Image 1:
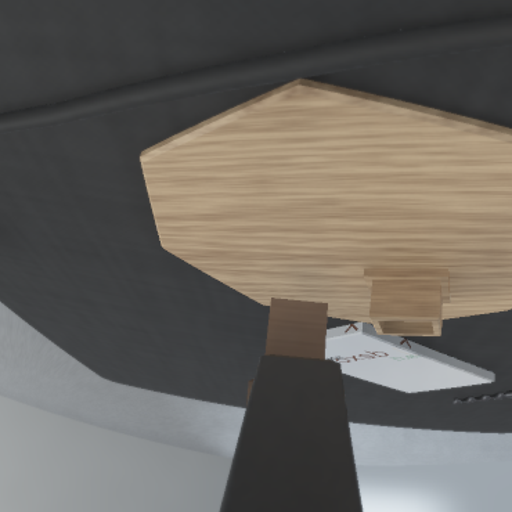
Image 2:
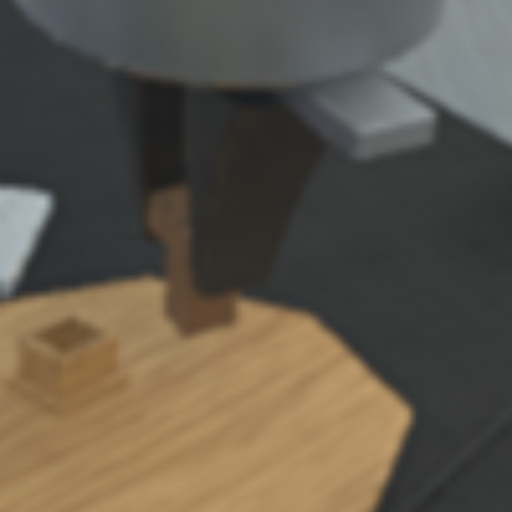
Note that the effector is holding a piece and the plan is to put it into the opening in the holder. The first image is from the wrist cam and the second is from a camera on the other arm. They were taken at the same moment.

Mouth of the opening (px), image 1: [406, 327]
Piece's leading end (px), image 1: [298, 309]
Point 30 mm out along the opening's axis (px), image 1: [399, 444]
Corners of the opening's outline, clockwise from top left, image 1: [377, 320], [432, 321], [434, 334], [383, 333]
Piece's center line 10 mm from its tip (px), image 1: [295, 348]
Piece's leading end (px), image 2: [199, 320]
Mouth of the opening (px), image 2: [68, 334]
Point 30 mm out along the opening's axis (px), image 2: [73, 210]
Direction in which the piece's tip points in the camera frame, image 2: [-0.03, 0.82, 0.58]
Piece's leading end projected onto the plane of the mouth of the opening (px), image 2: [198, 327]
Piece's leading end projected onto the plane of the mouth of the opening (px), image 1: [299, 301]
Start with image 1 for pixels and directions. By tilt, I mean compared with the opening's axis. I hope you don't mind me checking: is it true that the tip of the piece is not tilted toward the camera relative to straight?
Yes
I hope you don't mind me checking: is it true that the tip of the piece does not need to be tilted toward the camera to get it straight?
No
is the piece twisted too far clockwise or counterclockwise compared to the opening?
clockwise
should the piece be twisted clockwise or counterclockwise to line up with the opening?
counterclockwise
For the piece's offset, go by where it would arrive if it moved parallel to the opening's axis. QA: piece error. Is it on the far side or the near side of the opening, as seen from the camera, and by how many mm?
Near side, 11.1 mm
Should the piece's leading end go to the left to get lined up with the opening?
No
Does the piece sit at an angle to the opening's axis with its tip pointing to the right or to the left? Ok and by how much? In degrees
3.7° left
